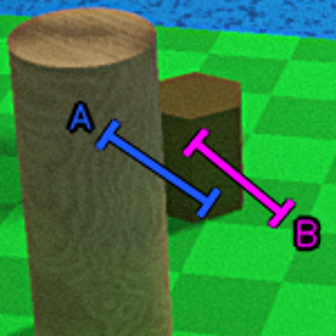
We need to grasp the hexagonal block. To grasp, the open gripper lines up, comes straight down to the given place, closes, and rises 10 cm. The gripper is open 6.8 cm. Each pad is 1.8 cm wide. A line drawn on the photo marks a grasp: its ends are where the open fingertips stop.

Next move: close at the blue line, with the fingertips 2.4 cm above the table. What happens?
A finger catches its edge, and pushes it aside.
